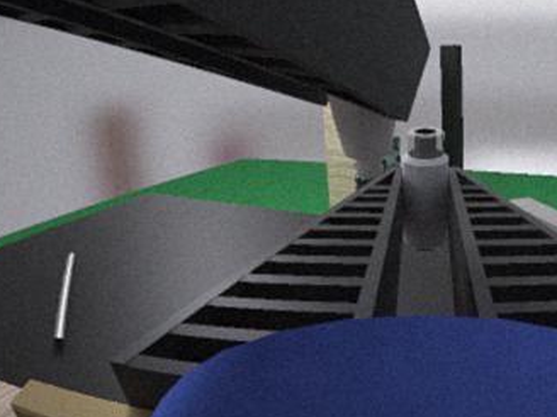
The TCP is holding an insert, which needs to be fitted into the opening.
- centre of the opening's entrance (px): (425, 131)
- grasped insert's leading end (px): (369, 173)
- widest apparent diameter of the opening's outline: 22 px
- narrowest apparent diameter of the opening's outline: 6 px
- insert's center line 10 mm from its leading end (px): (366, 128)
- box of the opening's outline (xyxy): [414, 128, 436, 134]
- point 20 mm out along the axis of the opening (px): (425, 59)
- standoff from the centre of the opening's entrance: 1.7 mm
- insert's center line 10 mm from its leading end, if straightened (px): (367, 126)
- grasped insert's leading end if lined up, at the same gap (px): (425, 125)
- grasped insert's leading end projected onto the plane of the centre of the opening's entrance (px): (370, 181)
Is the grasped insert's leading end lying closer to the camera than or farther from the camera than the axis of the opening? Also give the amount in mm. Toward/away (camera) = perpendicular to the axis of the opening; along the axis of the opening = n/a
closer, 34.9 mm
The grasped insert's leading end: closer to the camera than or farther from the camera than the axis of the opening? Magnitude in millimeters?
closer, 34.9 mm
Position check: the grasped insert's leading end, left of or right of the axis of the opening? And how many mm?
left, 13.2 mm
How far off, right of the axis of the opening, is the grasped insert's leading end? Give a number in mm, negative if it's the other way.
-13.2
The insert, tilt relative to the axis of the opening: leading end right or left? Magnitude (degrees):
right, 1 degree
